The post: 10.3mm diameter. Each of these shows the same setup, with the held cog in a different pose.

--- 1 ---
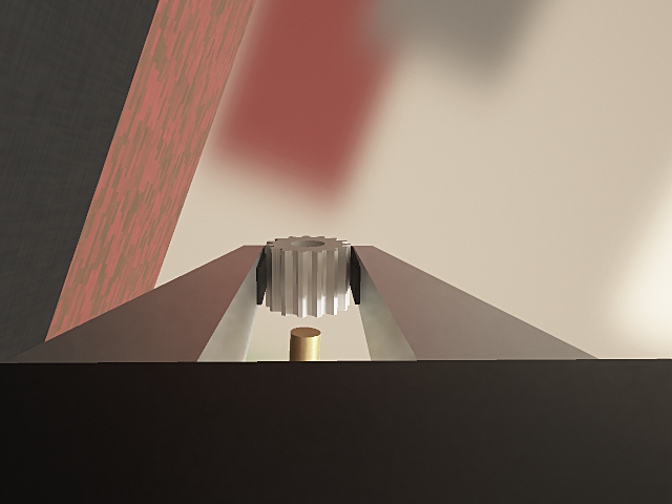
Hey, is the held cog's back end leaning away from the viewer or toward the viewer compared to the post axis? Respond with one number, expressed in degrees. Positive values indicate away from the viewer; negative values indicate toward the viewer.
-1
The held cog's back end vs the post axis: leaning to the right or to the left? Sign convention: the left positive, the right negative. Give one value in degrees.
3
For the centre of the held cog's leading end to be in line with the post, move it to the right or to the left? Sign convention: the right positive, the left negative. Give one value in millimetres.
0
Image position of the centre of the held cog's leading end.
(307, 304)
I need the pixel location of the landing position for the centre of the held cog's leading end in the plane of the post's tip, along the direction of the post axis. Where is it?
(306, 328)

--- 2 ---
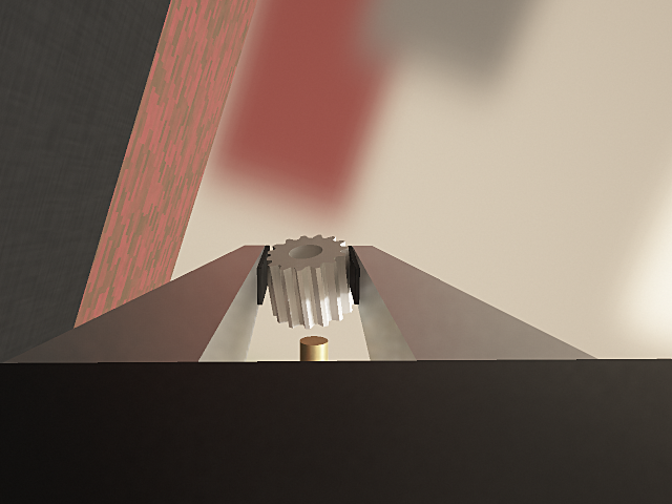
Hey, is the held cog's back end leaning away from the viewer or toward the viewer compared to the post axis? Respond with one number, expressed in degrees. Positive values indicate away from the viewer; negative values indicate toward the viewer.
-14
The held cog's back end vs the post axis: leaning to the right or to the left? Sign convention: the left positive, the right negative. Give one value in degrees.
7
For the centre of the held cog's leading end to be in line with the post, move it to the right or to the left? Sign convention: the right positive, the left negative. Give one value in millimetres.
0
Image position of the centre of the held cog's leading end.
(313, 307)
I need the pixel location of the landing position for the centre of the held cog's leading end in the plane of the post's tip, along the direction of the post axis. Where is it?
(313, 347)

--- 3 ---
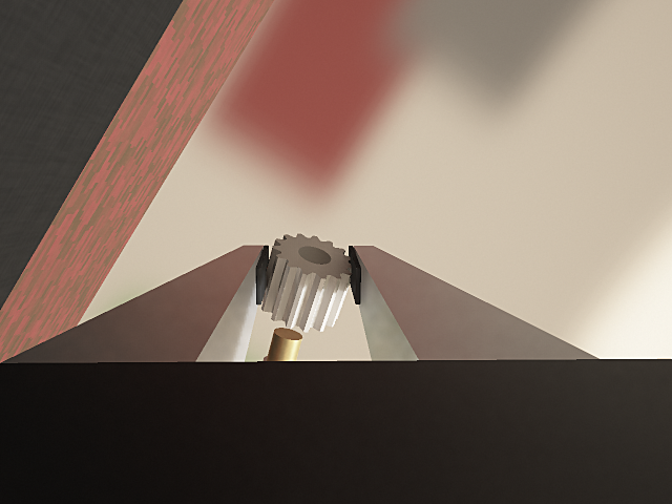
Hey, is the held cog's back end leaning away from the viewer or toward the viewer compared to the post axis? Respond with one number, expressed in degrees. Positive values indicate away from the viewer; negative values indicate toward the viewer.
-15
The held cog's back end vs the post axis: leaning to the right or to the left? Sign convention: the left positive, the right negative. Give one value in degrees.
-2
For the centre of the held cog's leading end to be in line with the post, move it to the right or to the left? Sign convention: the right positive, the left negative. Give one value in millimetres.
-1
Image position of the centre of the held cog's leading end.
(298, 306)
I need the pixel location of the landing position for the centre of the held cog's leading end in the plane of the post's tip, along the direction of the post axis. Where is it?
(291, 333)

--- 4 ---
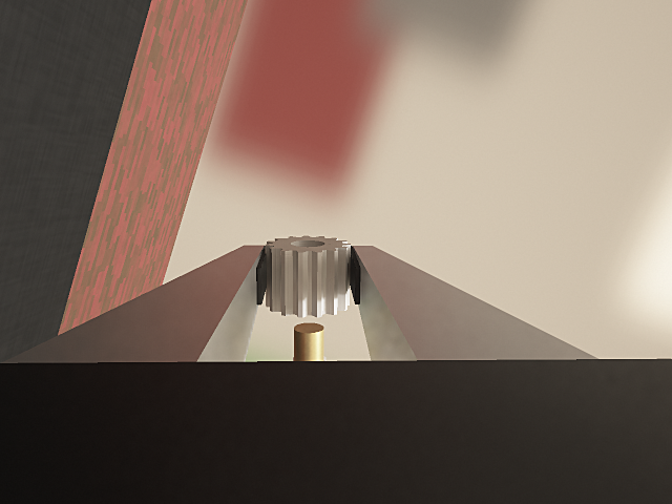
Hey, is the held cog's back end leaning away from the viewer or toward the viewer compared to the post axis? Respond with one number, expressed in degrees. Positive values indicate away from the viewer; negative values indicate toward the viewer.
0
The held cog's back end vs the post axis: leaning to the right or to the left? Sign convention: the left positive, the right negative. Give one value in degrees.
0
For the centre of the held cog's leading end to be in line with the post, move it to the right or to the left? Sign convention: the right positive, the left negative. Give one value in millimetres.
0
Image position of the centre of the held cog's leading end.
(307, 304)
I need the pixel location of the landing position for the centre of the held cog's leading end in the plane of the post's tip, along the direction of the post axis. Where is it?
(307, 325)

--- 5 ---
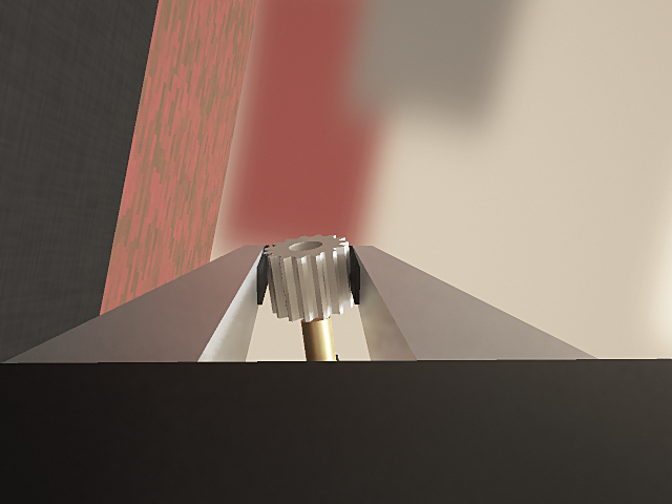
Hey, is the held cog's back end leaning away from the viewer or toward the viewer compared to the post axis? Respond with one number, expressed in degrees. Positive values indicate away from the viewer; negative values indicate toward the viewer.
-12
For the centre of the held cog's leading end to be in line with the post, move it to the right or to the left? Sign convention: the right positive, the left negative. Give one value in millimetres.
0
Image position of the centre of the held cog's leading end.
(313, 305)
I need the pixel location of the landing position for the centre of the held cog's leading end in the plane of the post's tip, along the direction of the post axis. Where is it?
(315, 318)

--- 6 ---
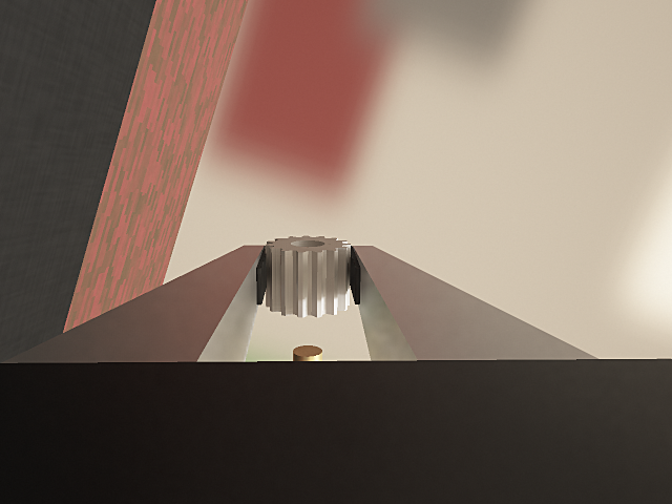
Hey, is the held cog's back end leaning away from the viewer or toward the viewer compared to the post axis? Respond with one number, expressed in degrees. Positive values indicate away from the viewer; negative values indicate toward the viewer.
0
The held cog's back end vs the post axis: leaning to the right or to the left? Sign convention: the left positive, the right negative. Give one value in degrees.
0
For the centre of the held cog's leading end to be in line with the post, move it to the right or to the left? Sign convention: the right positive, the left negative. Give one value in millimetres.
0
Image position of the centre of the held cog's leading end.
(307, 304)
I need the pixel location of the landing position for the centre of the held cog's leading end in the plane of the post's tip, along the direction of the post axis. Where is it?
(307, 350)

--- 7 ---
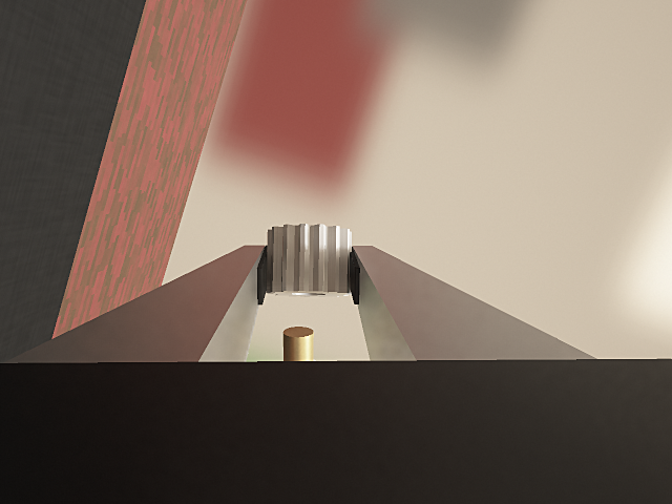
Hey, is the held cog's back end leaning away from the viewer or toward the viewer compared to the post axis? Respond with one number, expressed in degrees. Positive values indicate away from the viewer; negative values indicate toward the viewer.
21
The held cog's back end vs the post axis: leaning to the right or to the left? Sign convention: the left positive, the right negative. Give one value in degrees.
-1
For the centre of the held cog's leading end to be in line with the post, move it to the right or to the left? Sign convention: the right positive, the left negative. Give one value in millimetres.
-3
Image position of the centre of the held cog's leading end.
(308, 294)
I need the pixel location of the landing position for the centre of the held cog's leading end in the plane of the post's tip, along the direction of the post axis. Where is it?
(308, 331)

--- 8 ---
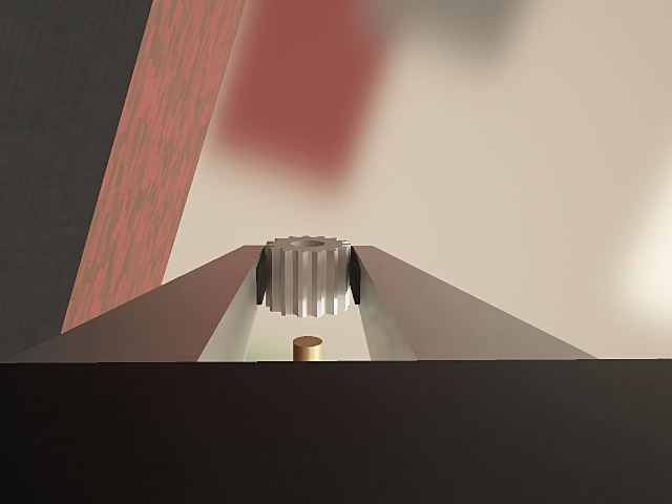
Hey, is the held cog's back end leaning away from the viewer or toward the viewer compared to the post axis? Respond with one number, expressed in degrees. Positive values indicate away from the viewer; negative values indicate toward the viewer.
0
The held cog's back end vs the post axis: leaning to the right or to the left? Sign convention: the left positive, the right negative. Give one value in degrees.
0
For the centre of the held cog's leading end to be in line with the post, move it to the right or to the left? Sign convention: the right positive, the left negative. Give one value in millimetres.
0
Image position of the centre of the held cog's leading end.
(307, 304)
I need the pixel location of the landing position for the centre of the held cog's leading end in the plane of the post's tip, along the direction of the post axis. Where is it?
(307, 341)
